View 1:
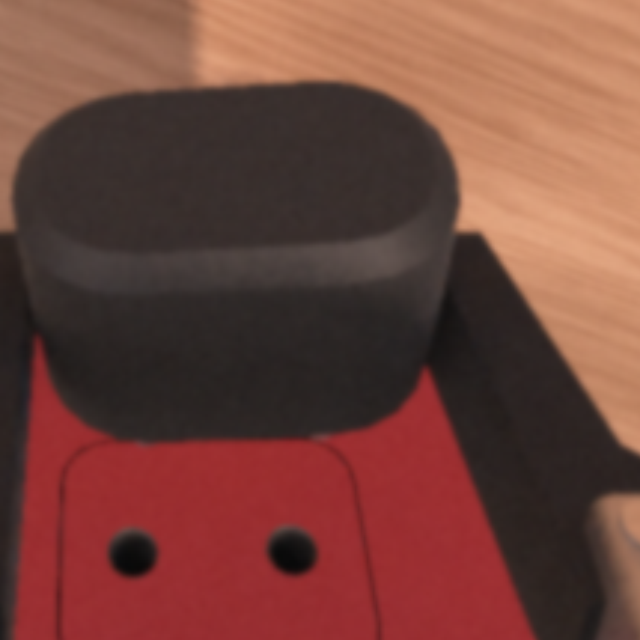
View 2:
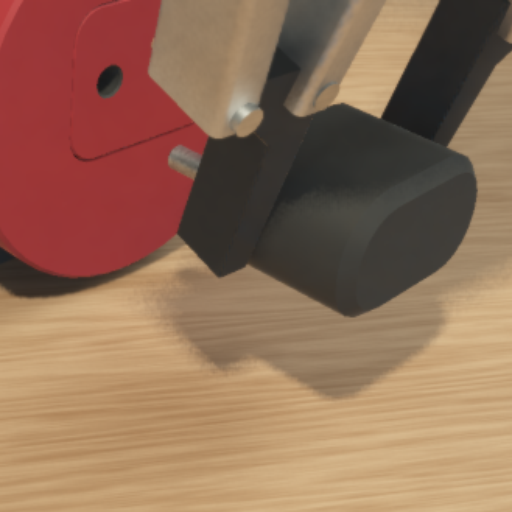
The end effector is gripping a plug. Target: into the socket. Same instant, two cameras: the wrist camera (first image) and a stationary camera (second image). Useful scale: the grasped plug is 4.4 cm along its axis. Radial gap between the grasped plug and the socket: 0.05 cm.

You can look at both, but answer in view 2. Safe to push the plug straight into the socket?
Not yet. Swing the plug's rear end 2° toward the camera, pivoting on its tip. Move the plug 6.0 mm up in the image and 1.5 mm toward the camera. Then push it straight in.
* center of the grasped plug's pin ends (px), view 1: [232, 427]
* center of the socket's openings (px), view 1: [212, 551]
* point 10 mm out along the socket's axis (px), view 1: [215, 513]
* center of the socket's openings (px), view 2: [148, 69]
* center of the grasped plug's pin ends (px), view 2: [211, 140]
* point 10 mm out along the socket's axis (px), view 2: [187, 89]
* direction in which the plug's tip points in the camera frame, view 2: [-0.74, -0.45, 0.49]
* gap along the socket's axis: 18.7 mm
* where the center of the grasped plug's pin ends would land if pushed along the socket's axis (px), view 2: [138, 101]
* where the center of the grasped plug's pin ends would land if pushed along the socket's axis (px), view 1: [224, 504]
